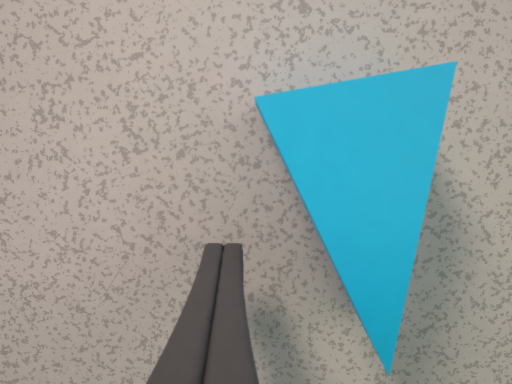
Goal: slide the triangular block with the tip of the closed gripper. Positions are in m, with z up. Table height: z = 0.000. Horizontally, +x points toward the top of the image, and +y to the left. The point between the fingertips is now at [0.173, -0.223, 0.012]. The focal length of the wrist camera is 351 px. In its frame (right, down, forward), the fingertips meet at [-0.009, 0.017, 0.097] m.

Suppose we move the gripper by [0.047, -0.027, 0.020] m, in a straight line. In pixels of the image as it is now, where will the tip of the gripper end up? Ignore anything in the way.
[350, 62]

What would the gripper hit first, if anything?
The triangular block
